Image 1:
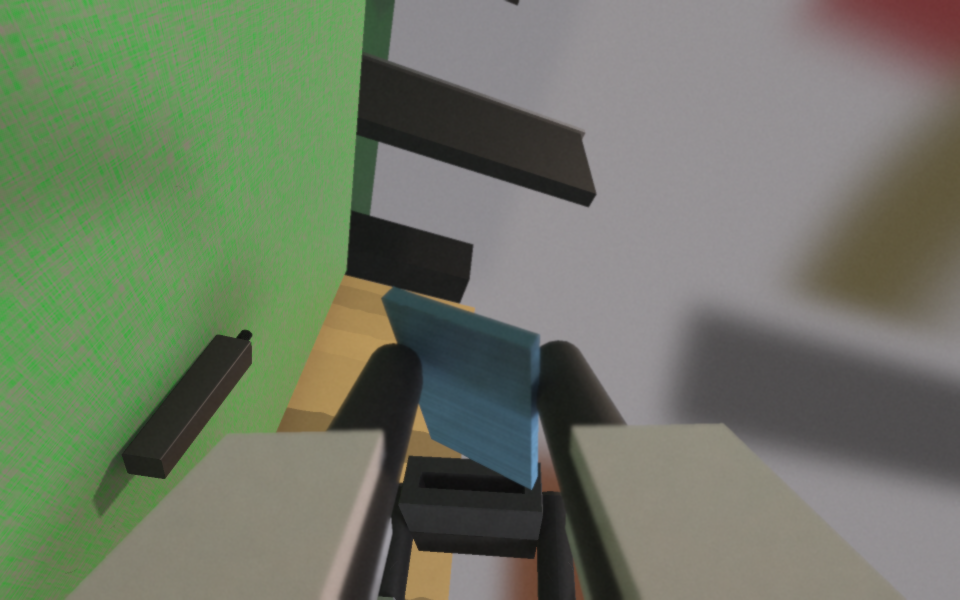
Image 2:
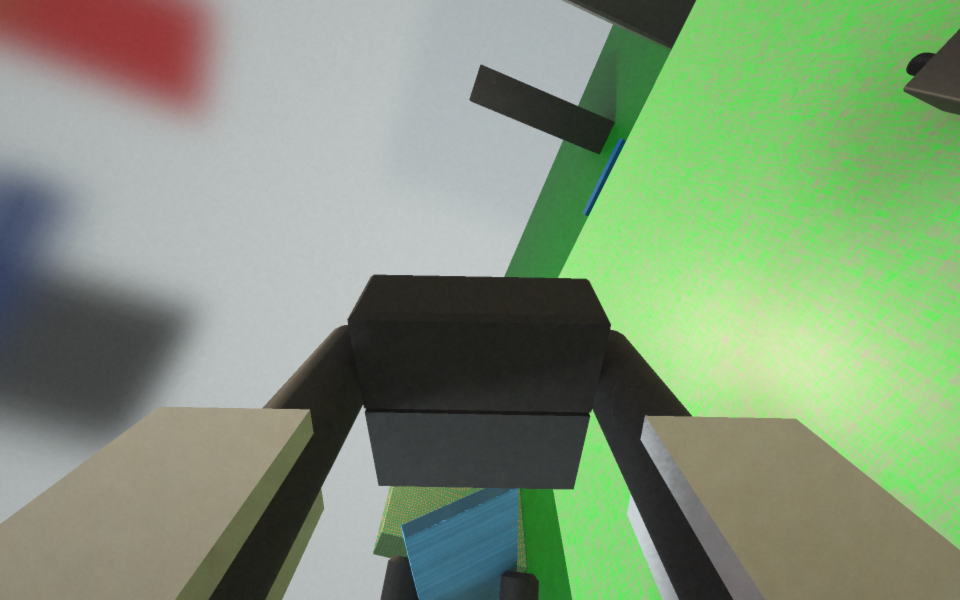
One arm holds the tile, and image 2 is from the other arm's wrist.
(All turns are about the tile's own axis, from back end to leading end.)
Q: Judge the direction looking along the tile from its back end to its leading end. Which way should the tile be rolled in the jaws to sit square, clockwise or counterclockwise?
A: Counterclockwise

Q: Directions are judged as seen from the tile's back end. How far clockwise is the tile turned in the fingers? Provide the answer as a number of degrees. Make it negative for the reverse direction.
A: +30

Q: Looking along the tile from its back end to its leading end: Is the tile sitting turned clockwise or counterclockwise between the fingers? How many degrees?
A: Clockwise, 30°

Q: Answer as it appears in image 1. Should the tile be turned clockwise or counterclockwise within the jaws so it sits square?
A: Counterclockwise
